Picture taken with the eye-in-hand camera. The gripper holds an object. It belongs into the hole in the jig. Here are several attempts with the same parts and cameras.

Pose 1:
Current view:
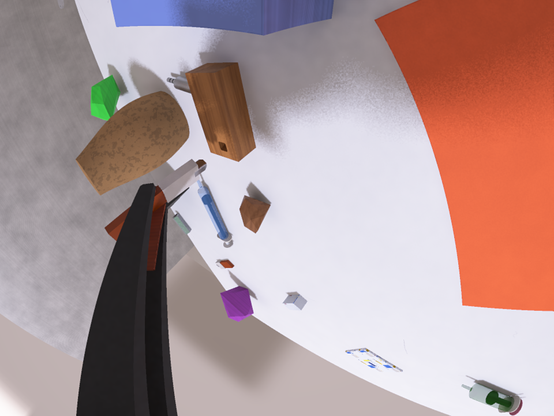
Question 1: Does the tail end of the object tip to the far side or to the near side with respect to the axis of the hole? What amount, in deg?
Far side, 6°
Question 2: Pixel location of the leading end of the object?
[204, 162]
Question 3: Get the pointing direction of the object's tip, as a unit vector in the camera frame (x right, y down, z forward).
[0.67, -0.60, 0.43]

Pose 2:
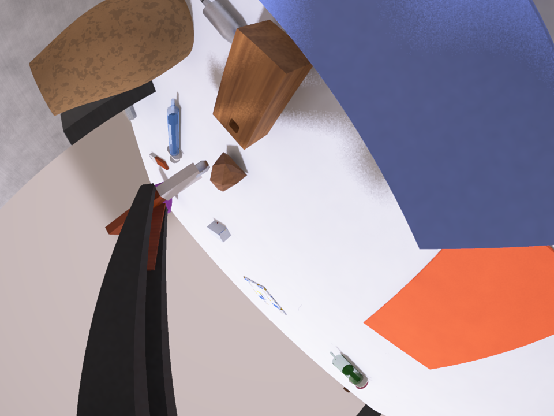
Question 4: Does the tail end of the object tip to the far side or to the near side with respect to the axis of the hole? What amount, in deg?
Far side, 16°
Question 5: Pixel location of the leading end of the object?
[208, 163]
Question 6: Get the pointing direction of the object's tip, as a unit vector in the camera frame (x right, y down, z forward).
[0.81, -0.55, 0.19]

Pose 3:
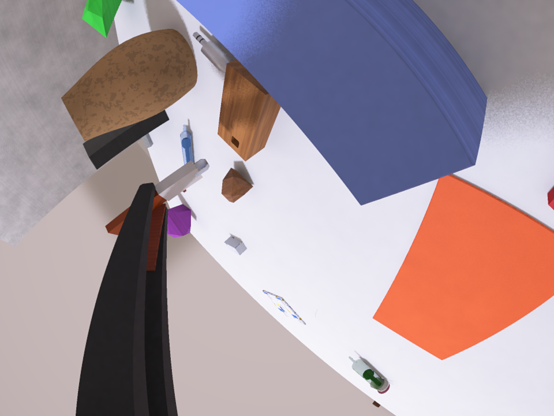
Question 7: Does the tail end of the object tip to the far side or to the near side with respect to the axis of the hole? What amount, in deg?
Far side, 18°
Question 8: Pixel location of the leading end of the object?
[207, 162]
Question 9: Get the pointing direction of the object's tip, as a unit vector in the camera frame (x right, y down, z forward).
[0.81, -0.56, 0.15]

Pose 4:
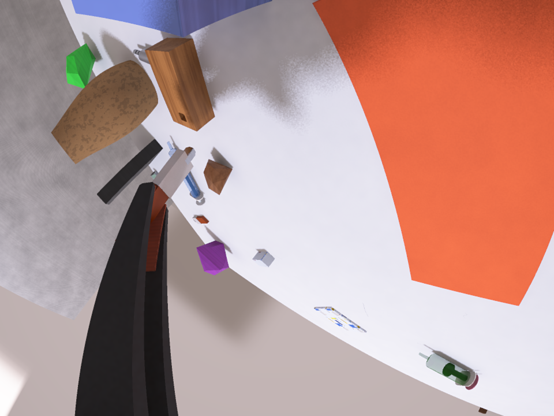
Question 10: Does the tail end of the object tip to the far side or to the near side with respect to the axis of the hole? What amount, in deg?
Near side, 3°
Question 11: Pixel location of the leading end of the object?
[192, 149]
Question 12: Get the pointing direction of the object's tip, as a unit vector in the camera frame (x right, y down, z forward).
[0.45, -0.81, 0.37]

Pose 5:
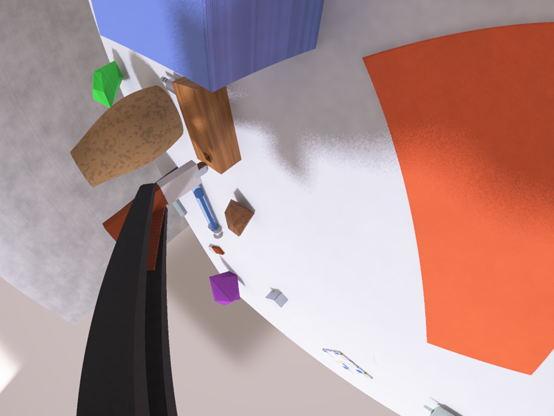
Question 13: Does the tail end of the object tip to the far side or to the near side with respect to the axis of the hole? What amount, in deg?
0°
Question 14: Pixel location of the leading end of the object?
[206, 165]
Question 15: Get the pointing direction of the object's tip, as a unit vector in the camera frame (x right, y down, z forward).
[0.70, -0.56, 0.44]

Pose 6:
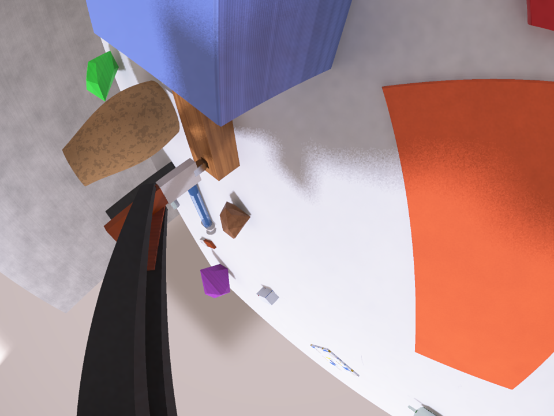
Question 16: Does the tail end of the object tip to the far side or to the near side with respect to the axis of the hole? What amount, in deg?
0°
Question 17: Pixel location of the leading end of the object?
[204, 162]
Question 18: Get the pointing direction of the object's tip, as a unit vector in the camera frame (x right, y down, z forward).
[0.67, -0.60, 0.43]

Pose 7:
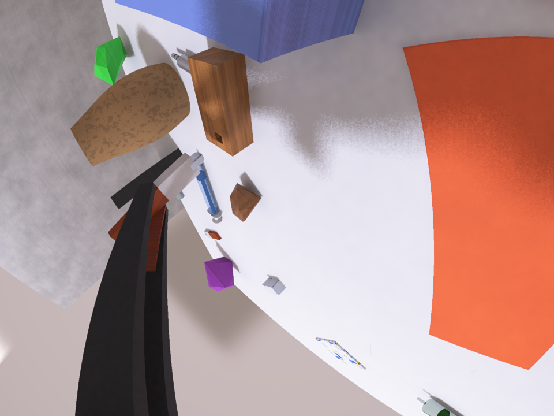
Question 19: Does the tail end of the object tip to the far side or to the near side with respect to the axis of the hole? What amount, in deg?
Far side, 6°
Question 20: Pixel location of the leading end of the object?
[201, 155]
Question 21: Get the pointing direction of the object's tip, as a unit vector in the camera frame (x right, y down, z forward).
[0.65, -0.70, 0.29]
